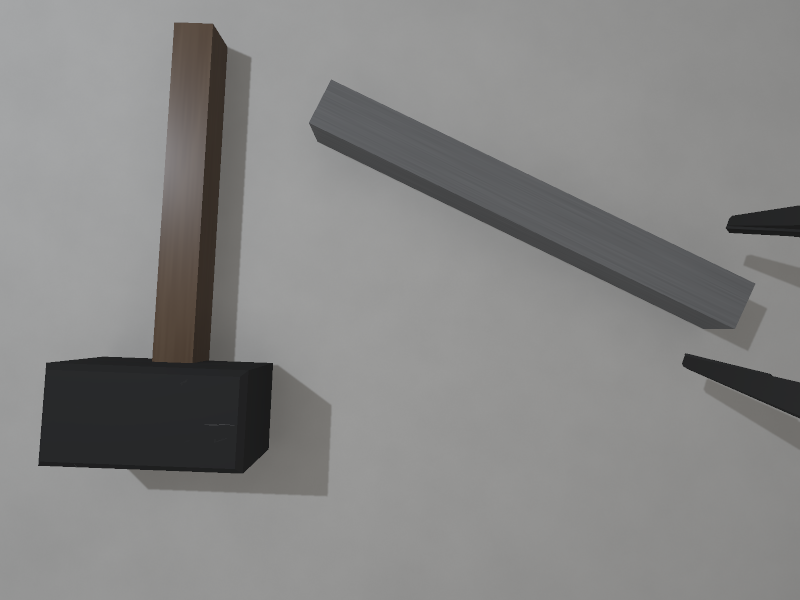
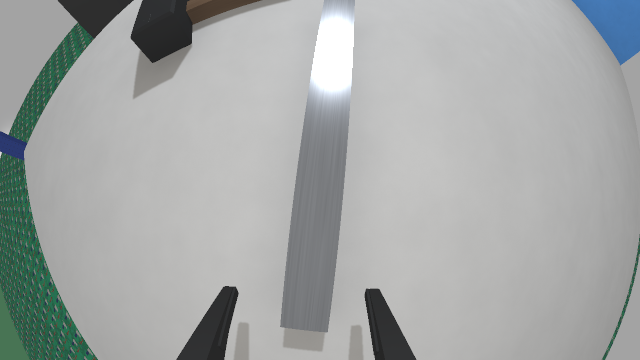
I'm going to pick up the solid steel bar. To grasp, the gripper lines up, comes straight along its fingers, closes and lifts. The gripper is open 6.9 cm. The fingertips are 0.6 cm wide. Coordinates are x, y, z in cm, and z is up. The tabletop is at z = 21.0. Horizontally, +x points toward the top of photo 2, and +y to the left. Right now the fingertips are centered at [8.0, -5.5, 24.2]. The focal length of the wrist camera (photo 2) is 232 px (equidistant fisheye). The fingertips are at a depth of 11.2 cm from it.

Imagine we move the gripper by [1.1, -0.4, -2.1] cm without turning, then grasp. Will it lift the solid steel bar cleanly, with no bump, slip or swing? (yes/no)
no
